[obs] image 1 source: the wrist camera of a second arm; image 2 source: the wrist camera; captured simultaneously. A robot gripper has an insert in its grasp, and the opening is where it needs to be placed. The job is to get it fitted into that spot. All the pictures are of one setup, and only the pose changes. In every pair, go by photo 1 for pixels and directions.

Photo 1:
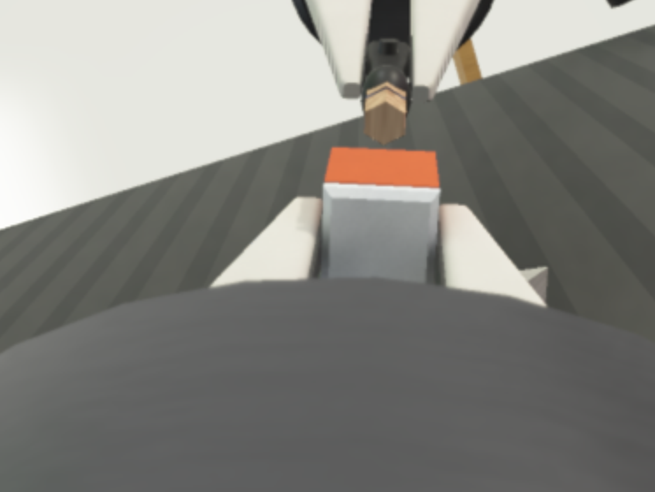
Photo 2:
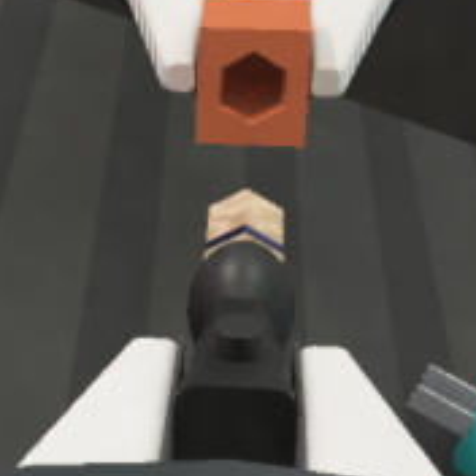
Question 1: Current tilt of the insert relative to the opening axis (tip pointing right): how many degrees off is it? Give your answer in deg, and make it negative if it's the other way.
0
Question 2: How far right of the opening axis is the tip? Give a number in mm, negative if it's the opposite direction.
0
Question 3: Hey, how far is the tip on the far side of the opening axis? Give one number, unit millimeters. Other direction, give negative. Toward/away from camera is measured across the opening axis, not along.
0
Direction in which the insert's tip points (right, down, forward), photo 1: [-0.09, 0.34, -0.94]

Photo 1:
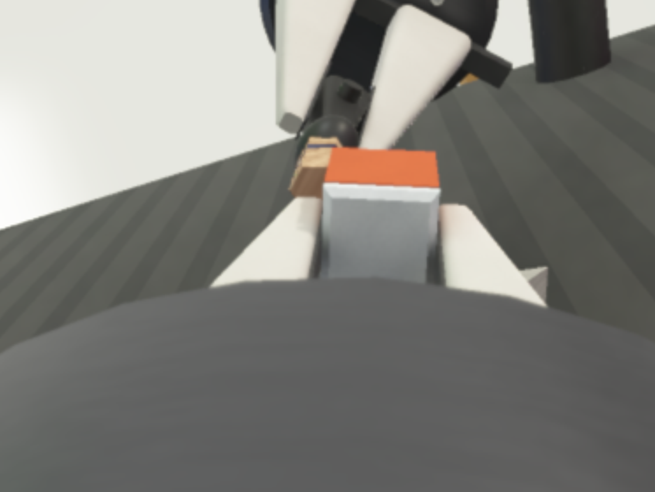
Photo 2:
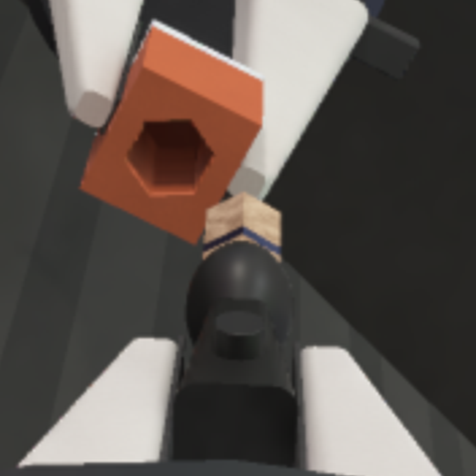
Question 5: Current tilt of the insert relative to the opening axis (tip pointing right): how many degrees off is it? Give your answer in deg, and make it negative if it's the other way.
0
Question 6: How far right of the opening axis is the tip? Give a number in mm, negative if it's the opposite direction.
-12
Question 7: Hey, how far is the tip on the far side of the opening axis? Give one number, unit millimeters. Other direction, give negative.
2
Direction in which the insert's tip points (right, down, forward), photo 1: [-0.09, 0.34, -0.94]
